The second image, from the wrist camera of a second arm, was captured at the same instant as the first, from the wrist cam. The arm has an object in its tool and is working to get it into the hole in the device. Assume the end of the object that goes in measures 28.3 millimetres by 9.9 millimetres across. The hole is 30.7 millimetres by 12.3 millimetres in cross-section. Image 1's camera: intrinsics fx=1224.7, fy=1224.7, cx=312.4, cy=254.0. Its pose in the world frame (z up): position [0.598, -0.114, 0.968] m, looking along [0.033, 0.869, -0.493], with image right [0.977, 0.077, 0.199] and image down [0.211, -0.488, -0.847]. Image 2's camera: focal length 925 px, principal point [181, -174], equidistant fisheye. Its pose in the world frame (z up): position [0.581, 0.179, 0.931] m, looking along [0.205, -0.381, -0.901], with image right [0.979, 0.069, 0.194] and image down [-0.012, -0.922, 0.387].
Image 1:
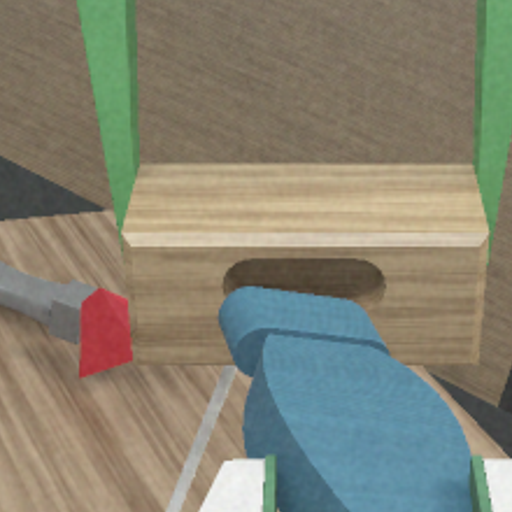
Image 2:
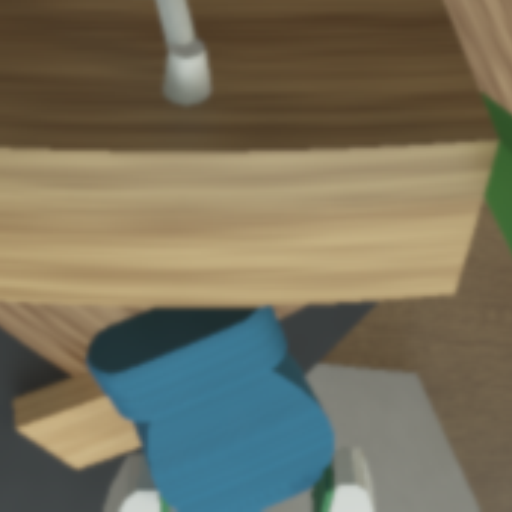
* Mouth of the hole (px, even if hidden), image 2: [187, 253]
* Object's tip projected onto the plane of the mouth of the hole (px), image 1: [293, 275]
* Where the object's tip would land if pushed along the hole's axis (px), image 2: [172, 267]
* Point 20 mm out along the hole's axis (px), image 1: [303, 348]
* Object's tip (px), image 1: [292, 315]
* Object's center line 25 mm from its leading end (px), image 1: [333, 397]

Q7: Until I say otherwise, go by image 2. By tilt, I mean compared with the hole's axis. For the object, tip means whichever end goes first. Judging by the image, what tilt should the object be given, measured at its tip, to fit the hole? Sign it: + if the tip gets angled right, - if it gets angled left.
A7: 16°

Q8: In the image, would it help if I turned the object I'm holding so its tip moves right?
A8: Yes

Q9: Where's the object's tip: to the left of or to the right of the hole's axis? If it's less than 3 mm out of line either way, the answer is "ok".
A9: ok

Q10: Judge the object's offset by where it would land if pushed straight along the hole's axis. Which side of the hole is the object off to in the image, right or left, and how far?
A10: Left, 2.0 mm
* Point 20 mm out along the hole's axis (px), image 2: [187, 334]

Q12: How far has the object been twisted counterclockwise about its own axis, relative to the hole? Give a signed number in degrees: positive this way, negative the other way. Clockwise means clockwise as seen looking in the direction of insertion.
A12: -18

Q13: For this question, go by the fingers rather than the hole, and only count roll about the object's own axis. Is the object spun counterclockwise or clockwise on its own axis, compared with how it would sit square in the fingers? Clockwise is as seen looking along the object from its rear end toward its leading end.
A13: Clockwise

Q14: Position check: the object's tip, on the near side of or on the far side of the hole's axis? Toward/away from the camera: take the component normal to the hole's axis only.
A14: Near side

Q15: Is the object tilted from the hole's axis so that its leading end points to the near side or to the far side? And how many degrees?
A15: Far side, 1°
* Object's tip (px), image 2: [174, 324]
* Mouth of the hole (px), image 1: [304, 286]

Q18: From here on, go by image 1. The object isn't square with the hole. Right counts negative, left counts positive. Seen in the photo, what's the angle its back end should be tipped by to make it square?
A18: 16°
